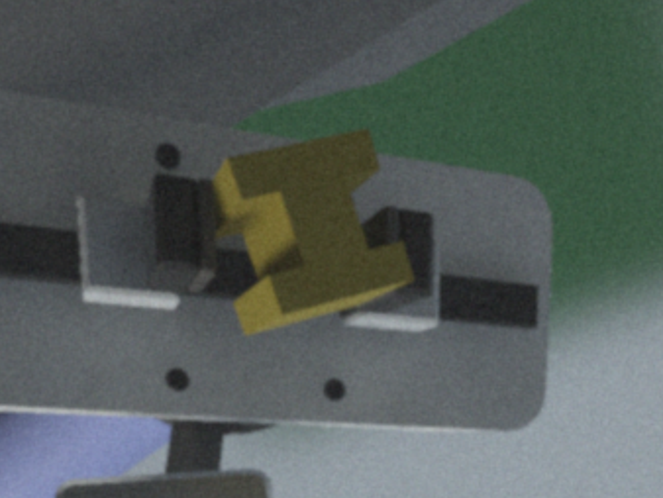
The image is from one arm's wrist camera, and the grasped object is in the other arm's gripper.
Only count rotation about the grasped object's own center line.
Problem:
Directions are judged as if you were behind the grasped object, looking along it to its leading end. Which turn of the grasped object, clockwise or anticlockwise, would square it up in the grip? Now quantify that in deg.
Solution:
20 degrees anticlockwise
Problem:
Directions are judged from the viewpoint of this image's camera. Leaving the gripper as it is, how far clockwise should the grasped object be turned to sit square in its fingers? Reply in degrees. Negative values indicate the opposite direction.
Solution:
20
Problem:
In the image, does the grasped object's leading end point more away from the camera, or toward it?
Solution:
Toward
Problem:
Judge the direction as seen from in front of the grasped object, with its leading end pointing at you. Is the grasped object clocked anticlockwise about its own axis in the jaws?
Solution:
Yes
